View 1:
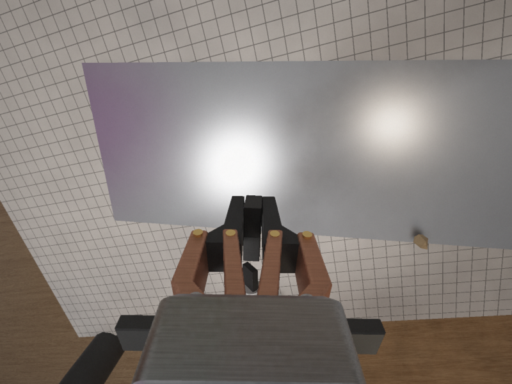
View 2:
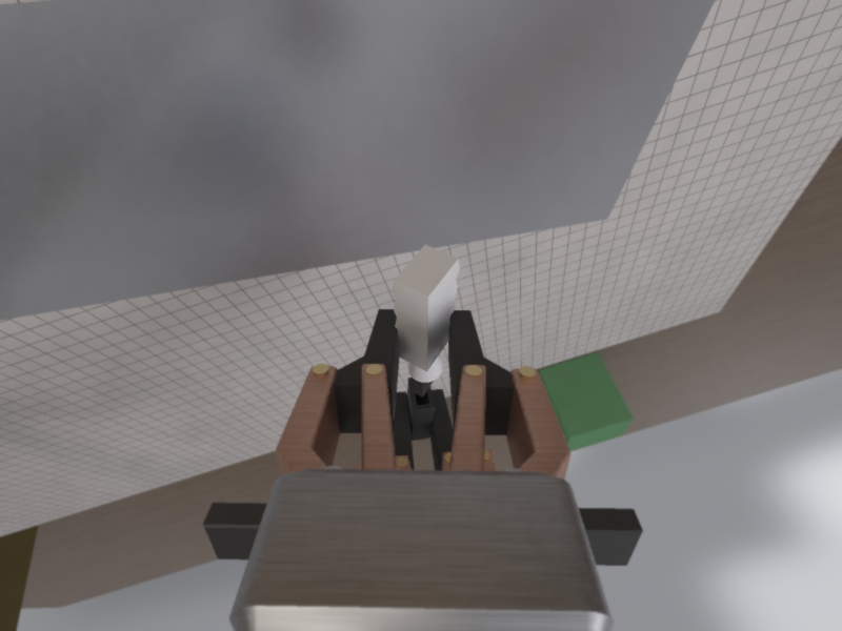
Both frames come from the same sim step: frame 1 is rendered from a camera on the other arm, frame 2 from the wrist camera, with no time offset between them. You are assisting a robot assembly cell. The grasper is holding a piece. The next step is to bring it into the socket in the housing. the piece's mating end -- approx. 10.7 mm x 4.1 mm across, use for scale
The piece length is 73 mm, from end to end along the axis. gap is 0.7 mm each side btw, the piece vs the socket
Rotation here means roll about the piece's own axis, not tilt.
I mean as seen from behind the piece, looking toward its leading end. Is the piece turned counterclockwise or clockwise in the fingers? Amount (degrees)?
clockwise, 30.6 degrees
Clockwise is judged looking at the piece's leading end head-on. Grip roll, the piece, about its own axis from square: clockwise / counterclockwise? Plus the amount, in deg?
counterclockwise, 30.6 degrees
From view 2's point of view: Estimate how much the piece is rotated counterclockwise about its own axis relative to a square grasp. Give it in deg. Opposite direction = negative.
-30.6
